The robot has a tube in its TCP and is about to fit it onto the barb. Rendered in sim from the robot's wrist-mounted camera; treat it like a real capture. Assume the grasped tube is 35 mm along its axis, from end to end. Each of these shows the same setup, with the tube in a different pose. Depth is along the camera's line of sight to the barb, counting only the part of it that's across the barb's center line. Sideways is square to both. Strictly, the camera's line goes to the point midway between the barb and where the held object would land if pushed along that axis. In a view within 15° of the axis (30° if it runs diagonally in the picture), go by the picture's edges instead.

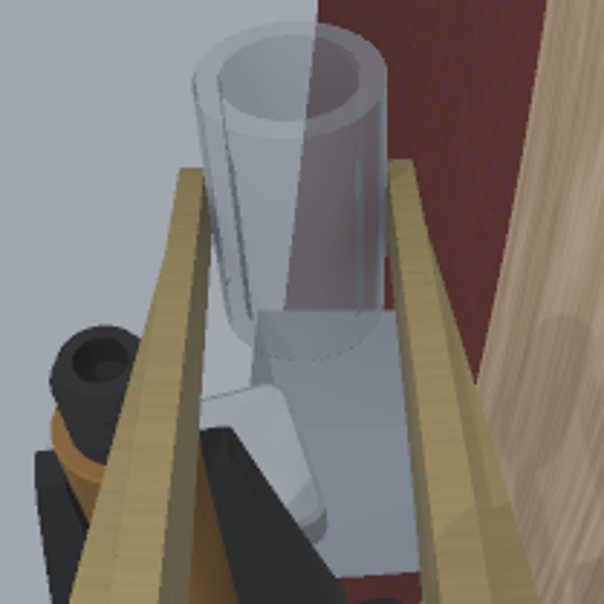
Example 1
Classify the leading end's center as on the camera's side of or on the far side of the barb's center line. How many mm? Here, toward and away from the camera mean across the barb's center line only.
far side, 4.1 mm

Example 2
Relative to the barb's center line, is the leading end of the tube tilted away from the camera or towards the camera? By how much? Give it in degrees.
0°
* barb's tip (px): (100,360)
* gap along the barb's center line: 0.1 mm

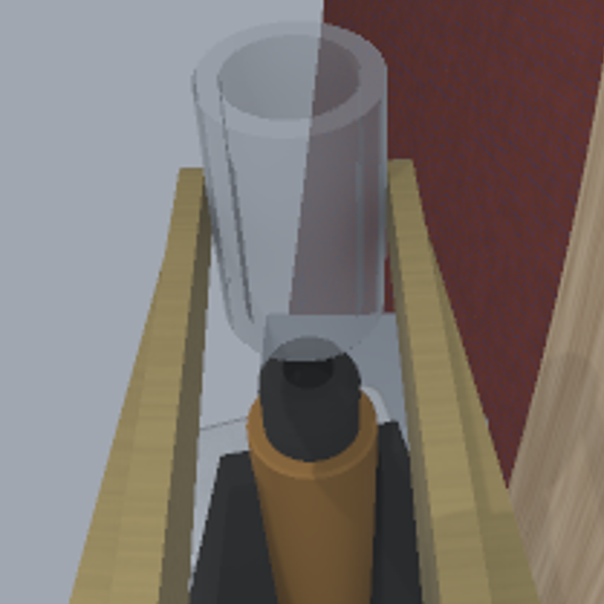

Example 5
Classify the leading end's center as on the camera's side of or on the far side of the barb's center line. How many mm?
0.0 mm

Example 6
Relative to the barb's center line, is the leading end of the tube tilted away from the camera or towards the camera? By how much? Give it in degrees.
0°
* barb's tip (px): (308,367)
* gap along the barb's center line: 14.8 mm

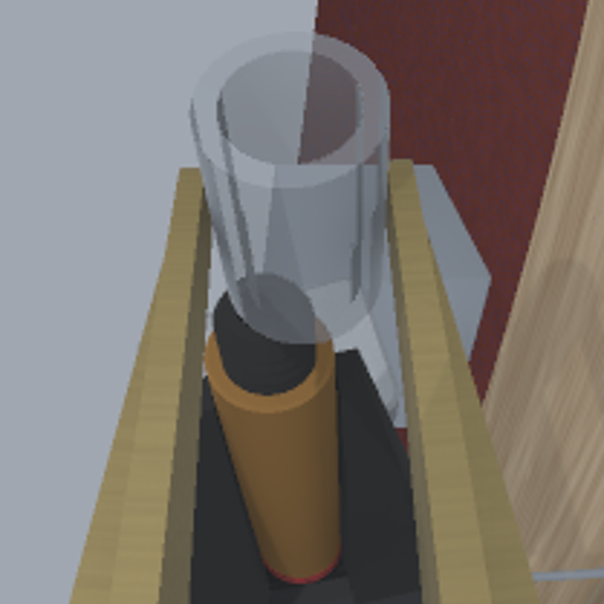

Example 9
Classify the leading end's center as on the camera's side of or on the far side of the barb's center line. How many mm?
camera's side, 0.9 mm

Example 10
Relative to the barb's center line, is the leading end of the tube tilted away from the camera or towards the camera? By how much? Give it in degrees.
away, 4°
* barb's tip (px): (261,306)
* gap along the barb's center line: 8.1 mm

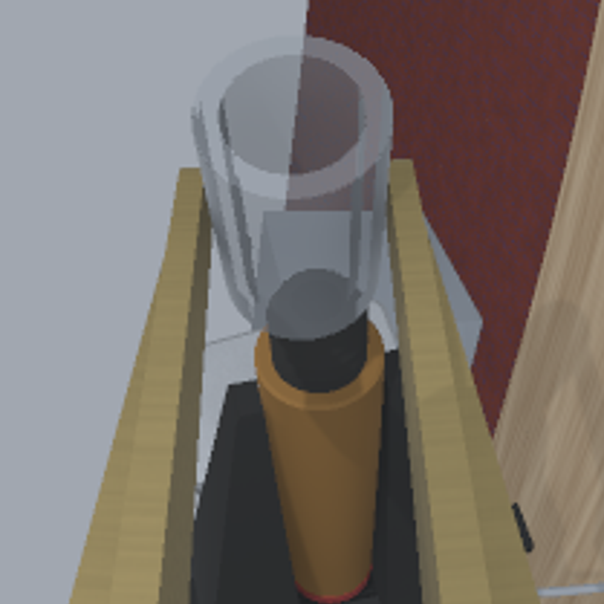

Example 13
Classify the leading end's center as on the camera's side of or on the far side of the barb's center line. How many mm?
camera's side, 0.5 mm

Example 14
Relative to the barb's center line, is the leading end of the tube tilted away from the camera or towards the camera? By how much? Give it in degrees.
away, 9°
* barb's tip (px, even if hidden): (316,300)
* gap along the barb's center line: 8.2 mm

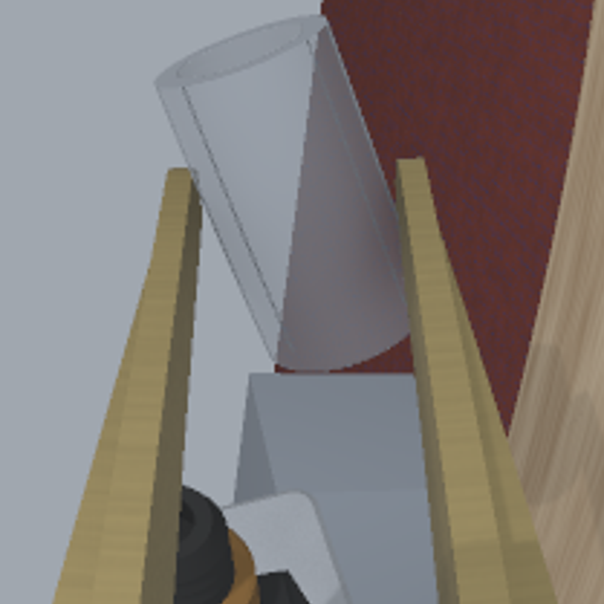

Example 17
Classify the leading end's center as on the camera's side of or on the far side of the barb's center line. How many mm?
far side, 17.0 mm

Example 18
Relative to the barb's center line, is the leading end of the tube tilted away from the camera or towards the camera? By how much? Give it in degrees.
towards, 20°
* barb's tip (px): (164,520)
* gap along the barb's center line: 13.8 mm

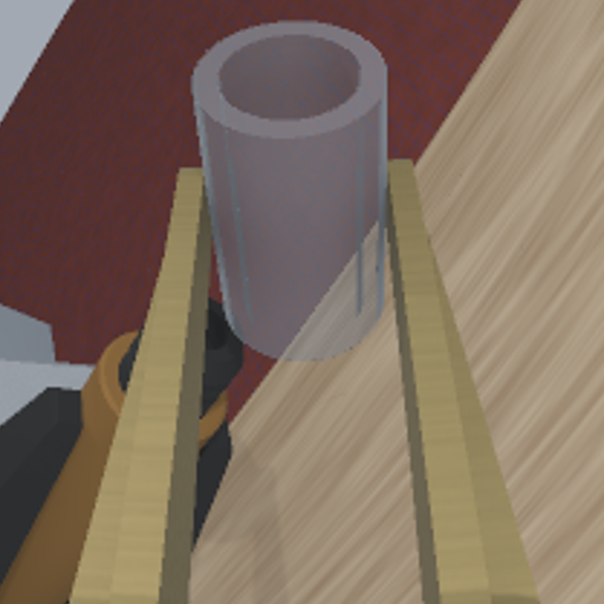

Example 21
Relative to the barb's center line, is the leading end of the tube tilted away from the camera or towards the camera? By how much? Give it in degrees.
away, 15°
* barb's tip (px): (205,327)
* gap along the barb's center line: 11.4 mm
